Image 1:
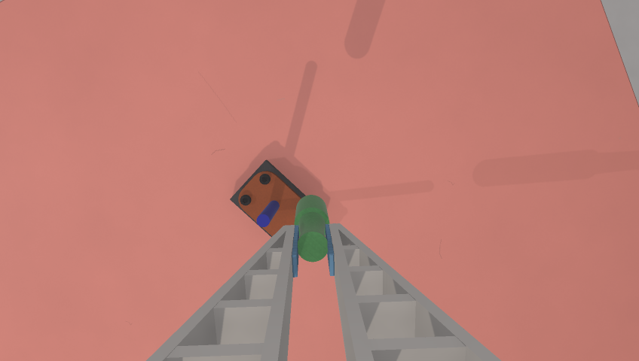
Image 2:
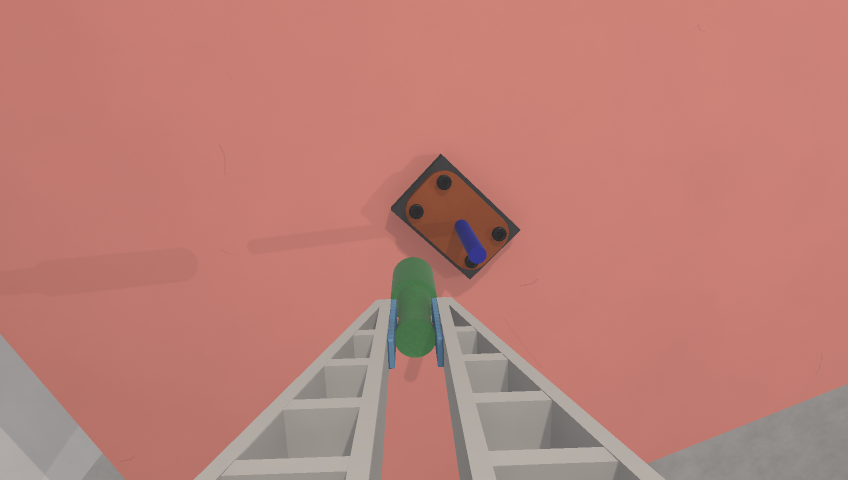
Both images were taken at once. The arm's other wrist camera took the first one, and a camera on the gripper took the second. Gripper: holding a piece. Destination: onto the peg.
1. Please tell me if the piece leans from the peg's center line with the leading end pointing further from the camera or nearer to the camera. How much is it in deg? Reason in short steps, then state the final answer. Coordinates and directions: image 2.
If it were straight, the piece would be seen about 23° from end-on
It's seen about 19° from end-on
Its tail end leans 23 - 19 = 4° nearer to the camera, so its leading end points further from the camera
=> Further, 4°
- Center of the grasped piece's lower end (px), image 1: (311, 209)
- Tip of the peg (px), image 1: (263, 220)
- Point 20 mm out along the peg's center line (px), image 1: (254, 232)
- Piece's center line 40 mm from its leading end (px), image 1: (312, 241)
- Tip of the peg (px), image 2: (477, 255)
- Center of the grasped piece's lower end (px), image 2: (413, 276)
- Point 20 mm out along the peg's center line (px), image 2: (490, 278)
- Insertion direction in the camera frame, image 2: [-0.06, -0.30, 0.95]
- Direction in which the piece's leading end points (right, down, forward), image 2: [-0.01, -0.25, 0.97]
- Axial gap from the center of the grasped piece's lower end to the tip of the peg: 2.8 mm
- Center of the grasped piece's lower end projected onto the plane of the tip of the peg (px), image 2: (412, 273)
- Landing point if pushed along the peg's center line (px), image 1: (311, 208)
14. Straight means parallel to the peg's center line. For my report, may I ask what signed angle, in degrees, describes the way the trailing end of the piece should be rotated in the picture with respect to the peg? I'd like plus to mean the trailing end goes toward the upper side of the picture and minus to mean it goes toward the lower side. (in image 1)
+3°
